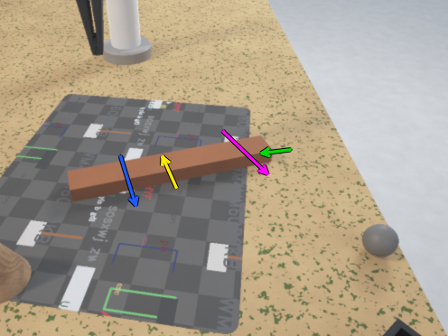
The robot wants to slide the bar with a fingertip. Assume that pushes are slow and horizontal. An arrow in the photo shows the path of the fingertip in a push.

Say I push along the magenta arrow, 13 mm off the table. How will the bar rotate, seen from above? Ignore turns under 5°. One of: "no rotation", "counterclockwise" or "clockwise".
clockwise
